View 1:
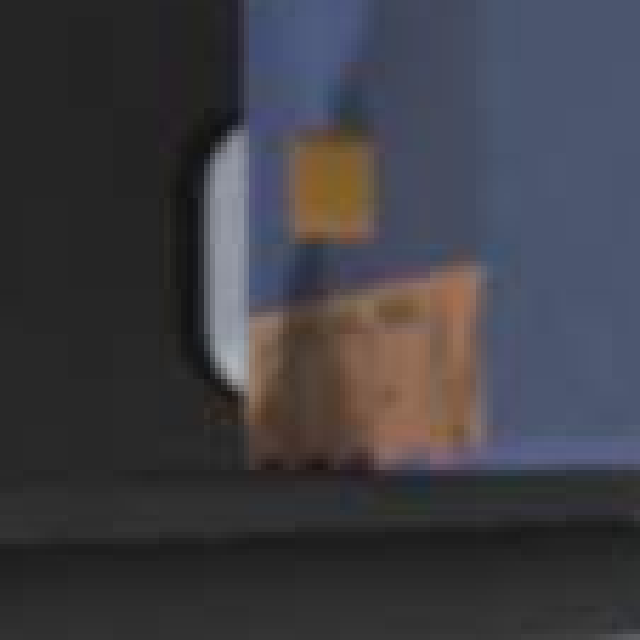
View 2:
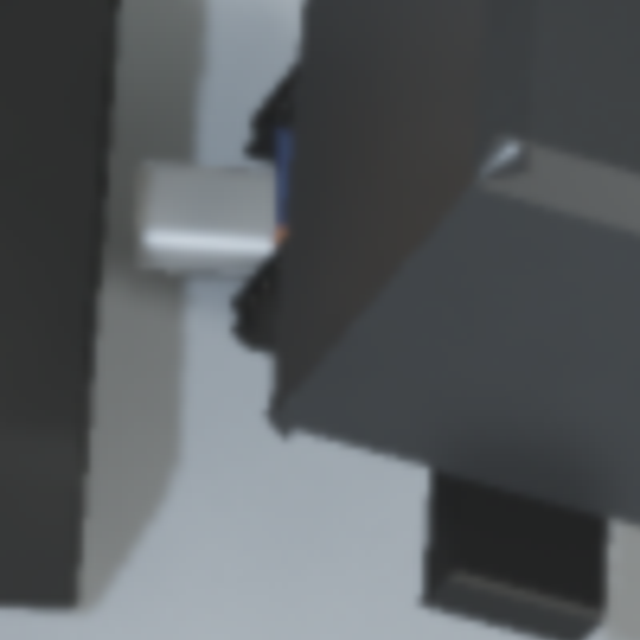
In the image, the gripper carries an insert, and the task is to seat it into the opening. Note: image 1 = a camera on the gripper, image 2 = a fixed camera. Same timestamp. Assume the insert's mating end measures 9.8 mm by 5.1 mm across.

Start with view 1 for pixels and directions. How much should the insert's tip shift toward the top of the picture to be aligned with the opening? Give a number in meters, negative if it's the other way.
+0.001
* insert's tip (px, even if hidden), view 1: (289, 263)
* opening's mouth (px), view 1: (280, 253)
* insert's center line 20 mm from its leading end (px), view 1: (476, 207)
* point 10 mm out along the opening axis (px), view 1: (361, 228)
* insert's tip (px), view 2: (136, 214)
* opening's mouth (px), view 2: (105, 208)
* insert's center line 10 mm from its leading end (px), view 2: (254, 222)
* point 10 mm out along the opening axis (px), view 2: (223, 216)
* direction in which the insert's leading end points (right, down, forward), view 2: [-1.00, -0.06, 0.06]
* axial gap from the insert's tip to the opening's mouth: 0.003 m
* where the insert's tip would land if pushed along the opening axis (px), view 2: (105, 212)
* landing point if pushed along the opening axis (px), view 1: (270, 269)
